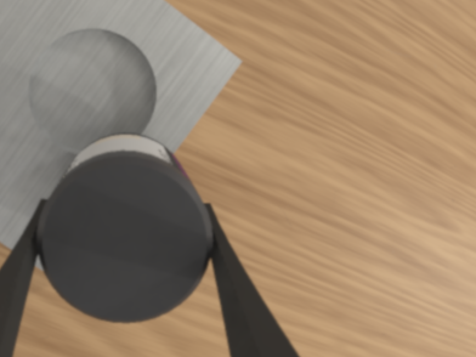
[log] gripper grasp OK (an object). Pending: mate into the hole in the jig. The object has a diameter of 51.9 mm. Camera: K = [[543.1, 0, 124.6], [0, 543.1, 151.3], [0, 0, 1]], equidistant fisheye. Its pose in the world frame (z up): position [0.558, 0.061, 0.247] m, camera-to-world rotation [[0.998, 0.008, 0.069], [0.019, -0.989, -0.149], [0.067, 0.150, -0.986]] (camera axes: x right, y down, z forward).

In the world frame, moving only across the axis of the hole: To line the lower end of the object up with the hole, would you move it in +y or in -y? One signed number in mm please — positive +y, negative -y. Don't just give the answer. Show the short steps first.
Move right ≈ -13.3 mm, along [1.00, 0.02, 0.00]
Move down in the image ≈ -41.8 mm, along [0.02, -1.00, 0.00]
y: -13.3 × 0.02 + -41.8 × -1.0 = 41.5 mm
So: 41.5
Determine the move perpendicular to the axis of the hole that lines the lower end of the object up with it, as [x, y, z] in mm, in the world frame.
[-14.1, 41.5, 0.0]
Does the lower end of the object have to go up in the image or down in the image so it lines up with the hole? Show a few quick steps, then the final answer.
Leading end at [125, 194], hole at [92, 92]
Gap along the axis ≈ 7.0 mm
Pushed straight in, it lands at [124, 190]
Its miss has a component of 98.5 px down in the image
Scale that way ≈ 2.36 px/mm
Offset = 98.5 / 2.36 = 41.7 mm
So: Up
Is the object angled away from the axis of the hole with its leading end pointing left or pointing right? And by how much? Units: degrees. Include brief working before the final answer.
Leading end at [125, 194]
50 mm back along its center line: [125, 226]
If it were straight, that would be at [136, 229]
The difference has a component of 11.2 px left
At about 3.07 px/mm, that's 11.2 / 3.07 = 3.6 mm
Its back end leans asin(3.6 / 50) = 4° that way, so its leading end points right
So: 4° right
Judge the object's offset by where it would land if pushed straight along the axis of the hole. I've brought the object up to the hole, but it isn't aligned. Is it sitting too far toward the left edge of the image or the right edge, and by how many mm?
The right edge, 13.3 mm
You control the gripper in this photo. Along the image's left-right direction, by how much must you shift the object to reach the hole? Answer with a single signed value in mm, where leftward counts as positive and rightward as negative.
+13.3 mm
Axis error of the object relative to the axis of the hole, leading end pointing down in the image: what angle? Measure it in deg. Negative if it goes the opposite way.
1
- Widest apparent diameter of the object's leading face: 115 px
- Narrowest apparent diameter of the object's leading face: 111 px
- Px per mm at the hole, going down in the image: 2.4
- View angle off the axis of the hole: 2°
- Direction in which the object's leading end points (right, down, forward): [0.01, -0.13, 0.99]
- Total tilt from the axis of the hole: 4°
